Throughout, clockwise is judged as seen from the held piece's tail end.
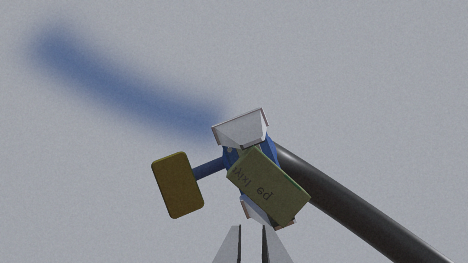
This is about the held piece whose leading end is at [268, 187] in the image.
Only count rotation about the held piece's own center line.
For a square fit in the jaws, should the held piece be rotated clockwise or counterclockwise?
counterclockwise
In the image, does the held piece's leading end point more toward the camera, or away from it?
toward
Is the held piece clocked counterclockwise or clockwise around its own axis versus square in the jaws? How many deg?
27° clockwise
